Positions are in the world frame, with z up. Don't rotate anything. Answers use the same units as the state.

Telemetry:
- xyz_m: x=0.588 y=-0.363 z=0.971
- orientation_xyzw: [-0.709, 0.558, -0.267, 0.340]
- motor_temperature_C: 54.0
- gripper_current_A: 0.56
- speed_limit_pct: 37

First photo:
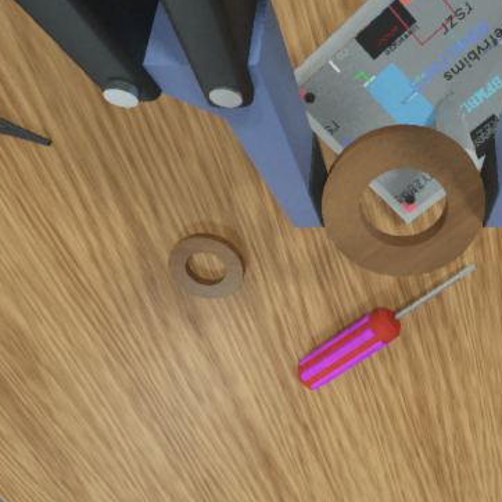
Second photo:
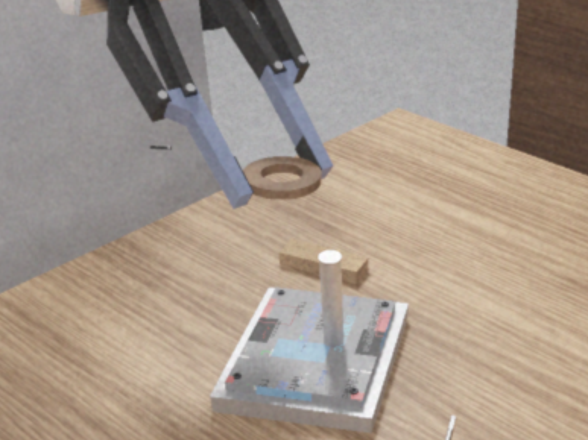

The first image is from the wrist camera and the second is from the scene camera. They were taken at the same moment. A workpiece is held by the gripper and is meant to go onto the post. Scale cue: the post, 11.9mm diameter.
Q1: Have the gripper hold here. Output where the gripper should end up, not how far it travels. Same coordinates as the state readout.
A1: x=0.588 y=-0.363 z=0.971
